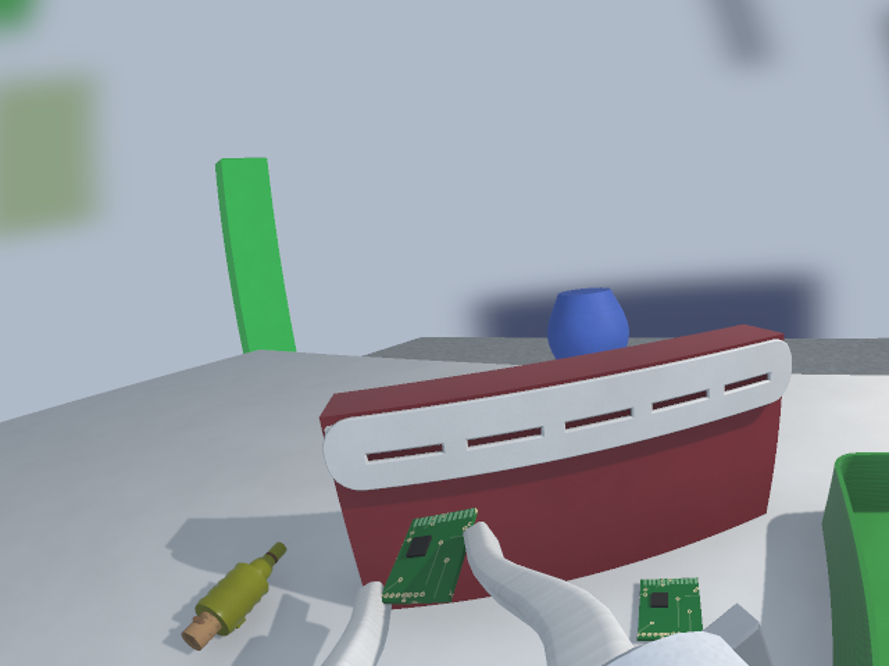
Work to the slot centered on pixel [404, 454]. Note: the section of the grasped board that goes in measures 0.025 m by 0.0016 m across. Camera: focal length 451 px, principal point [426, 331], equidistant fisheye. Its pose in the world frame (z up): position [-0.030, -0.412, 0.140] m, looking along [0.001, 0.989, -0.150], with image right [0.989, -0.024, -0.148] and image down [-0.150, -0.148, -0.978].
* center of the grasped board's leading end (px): [444, 514]
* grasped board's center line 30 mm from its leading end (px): [417, 589]
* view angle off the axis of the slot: 24 degrees
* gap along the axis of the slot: 13.3 mm
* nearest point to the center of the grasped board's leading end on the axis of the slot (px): [403, 471]
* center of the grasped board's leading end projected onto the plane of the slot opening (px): [442, 495]

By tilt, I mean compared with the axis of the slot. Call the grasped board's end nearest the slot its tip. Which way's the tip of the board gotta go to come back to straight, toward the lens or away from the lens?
Away

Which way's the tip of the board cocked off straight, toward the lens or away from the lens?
Toward

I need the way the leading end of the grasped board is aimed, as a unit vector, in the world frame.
[0.35, 0.89, 0.28]

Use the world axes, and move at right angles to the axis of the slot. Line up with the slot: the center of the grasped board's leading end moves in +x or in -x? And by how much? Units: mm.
-x, 10.6 mm

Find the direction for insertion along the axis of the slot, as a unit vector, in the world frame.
[0.00, 1.00, 0.00]

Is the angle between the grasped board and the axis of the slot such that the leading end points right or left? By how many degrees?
right, 18 degrees

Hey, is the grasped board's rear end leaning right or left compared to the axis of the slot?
left

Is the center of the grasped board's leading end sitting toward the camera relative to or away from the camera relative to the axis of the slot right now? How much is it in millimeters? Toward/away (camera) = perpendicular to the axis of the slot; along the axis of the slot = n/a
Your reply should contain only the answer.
away, 17.1 mm

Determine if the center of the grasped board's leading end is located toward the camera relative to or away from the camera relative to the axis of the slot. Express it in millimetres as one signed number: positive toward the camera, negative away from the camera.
-17.1

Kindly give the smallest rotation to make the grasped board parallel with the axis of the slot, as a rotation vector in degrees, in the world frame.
[-17, 0, 21]

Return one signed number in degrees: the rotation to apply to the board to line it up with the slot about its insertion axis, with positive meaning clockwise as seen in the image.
22

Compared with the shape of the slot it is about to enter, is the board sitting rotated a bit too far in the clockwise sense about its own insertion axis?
No
